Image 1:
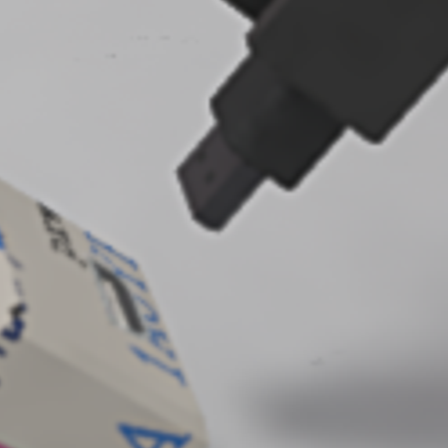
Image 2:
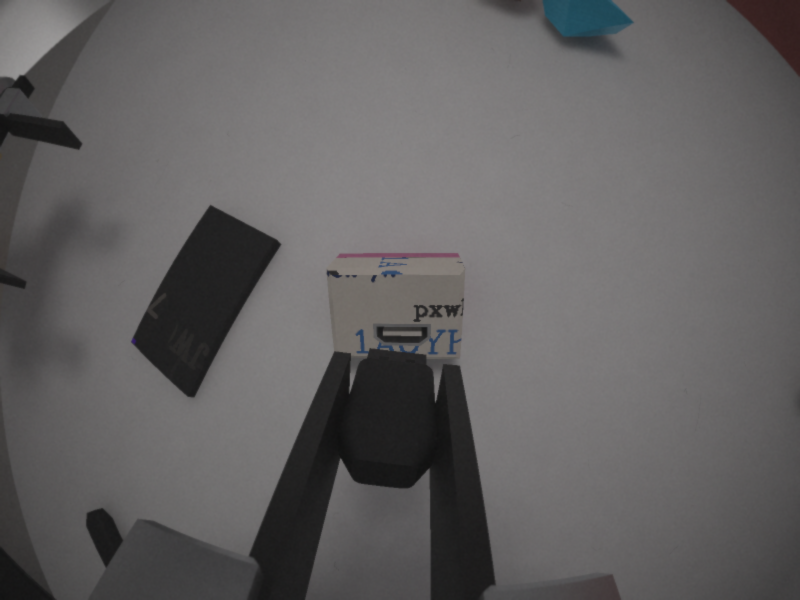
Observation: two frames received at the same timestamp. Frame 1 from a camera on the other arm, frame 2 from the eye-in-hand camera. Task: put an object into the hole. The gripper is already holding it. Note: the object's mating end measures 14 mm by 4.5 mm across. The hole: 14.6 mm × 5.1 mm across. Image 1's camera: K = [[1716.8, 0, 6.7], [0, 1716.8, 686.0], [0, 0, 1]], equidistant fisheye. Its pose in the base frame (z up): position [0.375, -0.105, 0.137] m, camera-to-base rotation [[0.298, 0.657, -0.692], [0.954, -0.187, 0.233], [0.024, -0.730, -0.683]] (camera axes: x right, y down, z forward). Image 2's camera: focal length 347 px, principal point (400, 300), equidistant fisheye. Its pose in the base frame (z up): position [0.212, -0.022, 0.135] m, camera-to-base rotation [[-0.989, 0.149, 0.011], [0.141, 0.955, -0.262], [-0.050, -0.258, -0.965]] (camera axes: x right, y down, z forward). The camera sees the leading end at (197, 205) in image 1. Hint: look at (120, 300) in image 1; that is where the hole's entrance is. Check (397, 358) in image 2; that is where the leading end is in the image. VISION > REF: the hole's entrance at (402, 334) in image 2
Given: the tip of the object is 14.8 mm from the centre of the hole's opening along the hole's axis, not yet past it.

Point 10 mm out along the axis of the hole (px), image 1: (174, 237)
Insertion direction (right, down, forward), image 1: [-0.59, 0.64, 0.49]
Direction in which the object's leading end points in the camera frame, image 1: [-0.59, 0.64, 0.49]
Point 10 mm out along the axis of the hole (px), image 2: (400, 351)
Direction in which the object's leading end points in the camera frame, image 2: [0.05, -0.35, 0.93]
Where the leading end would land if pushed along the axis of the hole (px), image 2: (400, 332)
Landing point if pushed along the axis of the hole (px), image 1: (116, 299)
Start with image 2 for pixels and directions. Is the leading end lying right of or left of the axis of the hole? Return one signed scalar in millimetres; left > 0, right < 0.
+0.6
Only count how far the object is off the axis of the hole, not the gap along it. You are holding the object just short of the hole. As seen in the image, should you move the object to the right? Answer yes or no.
Yes
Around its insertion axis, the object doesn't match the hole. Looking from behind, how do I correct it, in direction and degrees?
Counter-clockwise by 7°
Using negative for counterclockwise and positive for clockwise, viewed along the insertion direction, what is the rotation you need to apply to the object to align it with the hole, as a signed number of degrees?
-7°
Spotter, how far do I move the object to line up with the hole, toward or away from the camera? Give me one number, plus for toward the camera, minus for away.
-0.6 mm
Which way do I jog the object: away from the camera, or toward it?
away
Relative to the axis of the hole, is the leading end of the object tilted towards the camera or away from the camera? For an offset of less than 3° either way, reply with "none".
none
